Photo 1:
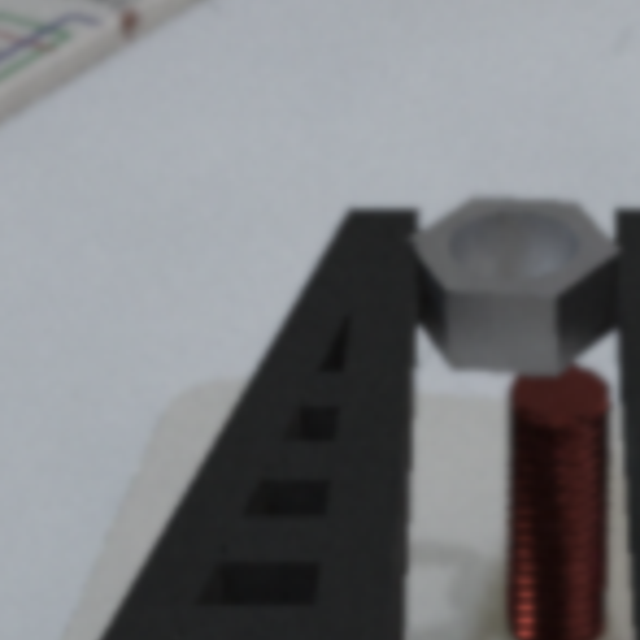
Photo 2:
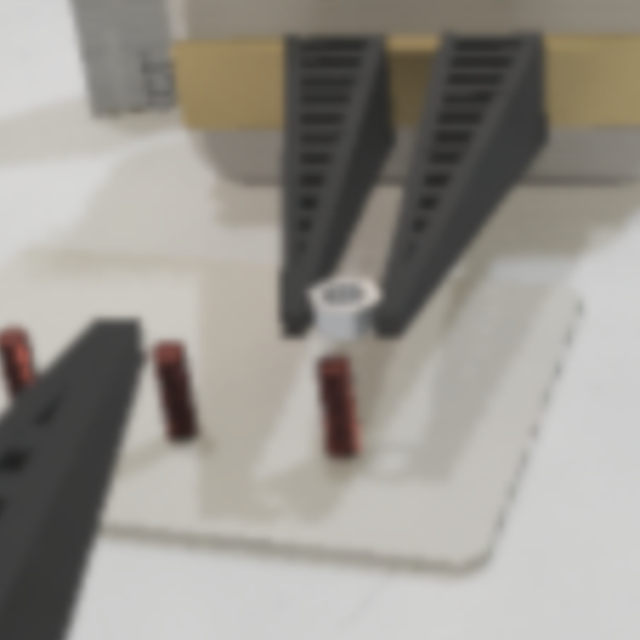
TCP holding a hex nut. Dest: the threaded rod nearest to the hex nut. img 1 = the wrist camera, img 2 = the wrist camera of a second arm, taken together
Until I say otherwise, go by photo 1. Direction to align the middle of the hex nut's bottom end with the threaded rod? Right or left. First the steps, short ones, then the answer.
Lower end at [515, 326], threaded rod at [560, 389]
Gap along the axis ≈ 5.5 mm
Pushed straight on, it lands at [515, 411]
Its miss has a component of 44.6 px left
Scale that way ≈ 18.44 px/mm
Offset = 44.6 / 18.44 = 2.4 mm
Final answer: Right
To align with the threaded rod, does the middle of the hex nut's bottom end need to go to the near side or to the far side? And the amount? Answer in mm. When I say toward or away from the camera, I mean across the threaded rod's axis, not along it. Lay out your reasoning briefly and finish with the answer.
Photo 1: lower end at [515, 326], threaded rod at [560, 389]
Photo 2: lower end at [347, 323], threaded rod at [332, 362]
Let g be the gap along the axis, d the offset away from photo 1's camera, and s the offset to the right in photo 1
s ≈ -2.4 mm
In photo 1 it looks 3.3 mm out along the axis: 0.83 g + 0.56 d + 0.01 s = 3.3
In photo 2 it looks 5.5 mm out along the axis: 0.85 g - 0.51 d + 0.14 s = 5.5
Solving: g = 5.5 mm, d = -2.2 mm
Final answer: 2.2 mm to the far side
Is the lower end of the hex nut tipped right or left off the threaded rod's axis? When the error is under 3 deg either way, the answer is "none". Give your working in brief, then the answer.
Lower end at [515, 326]
10 mm back along its center line: [511, 162]
If it were straight, that would be at [516, 162]
The difference has a component of 4.7 px left
At about 19.68 px/mm, that's 4.7 / 19.68 = 0.2 mm
Its top leans asin(0.2 / 10) = 1° that way, so its lower end points right
Final answer: none
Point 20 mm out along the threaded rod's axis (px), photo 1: [564, 64]
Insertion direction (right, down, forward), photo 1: [0.00, 0.87, 0.50]
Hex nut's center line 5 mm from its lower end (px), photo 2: [344, 295]
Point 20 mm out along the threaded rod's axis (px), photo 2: [318, 246]
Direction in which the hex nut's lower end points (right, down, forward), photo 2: [0.03, 0.86, 0.51]
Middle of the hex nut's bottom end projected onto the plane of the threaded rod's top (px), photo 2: [350, 354]
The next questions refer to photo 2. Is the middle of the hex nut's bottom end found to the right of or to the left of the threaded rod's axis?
Right
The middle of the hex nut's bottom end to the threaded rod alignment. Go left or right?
Left
